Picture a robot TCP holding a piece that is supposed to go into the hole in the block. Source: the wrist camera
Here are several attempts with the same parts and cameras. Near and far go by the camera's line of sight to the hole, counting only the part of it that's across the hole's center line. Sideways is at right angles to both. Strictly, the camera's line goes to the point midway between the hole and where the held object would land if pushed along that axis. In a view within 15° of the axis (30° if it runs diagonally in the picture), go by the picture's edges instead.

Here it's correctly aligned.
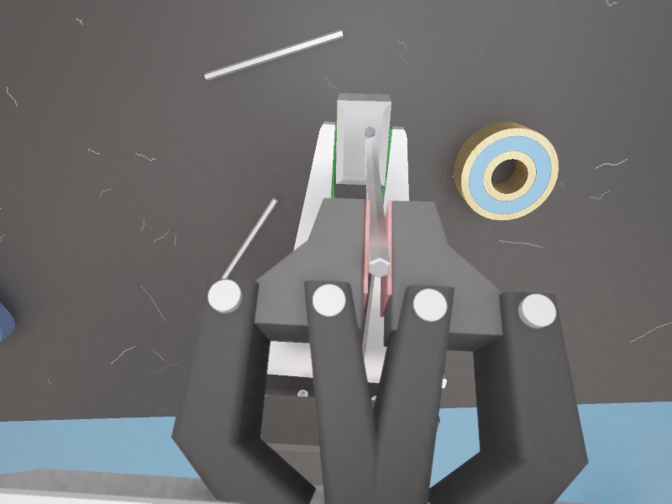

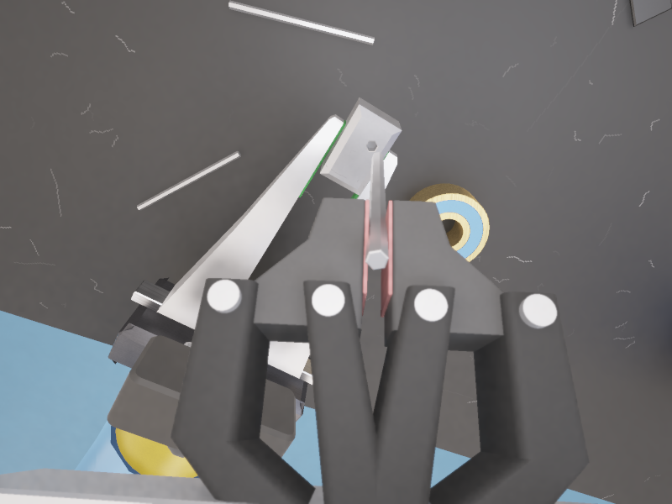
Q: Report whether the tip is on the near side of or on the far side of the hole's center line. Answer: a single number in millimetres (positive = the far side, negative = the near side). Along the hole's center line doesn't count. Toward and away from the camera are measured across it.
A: -2
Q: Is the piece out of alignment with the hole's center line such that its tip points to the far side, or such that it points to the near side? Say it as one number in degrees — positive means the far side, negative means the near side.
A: 5
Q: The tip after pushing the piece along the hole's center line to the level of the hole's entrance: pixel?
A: (375, 140)

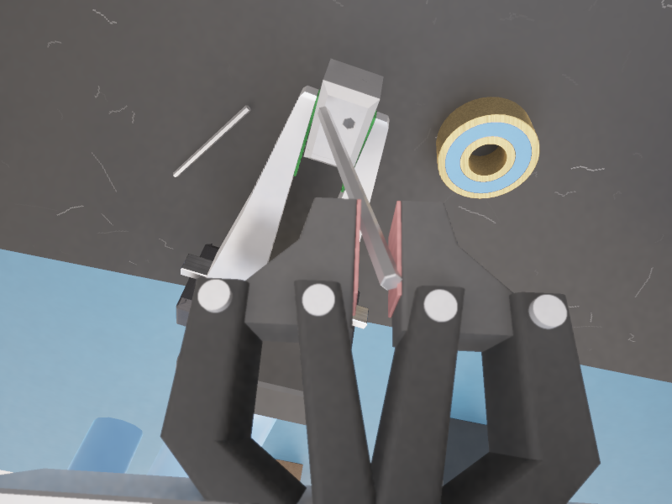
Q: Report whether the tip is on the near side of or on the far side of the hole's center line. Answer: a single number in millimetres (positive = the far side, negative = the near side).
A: -4
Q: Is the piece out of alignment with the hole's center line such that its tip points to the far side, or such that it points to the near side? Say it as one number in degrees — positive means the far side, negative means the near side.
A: 13
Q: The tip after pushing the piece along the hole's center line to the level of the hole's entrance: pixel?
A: (325, 103)

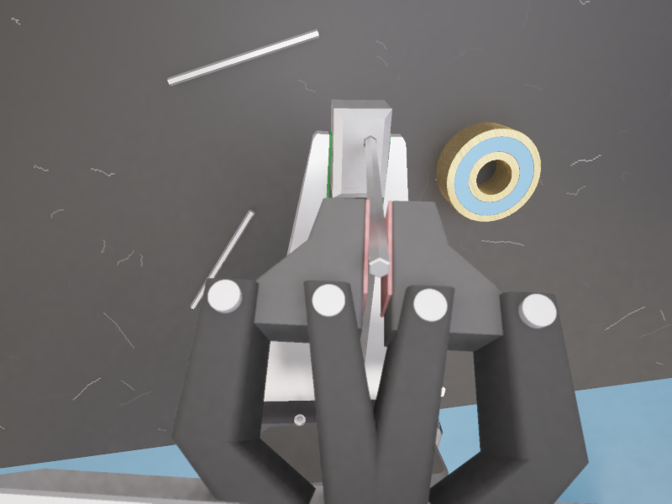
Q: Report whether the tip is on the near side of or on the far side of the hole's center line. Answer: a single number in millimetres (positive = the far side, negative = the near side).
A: 0
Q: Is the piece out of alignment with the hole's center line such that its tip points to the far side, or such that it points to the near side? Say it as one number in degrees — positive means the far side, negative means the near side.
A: 4
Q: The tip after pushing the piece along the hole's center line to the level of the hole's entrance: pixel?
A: (370, 142)
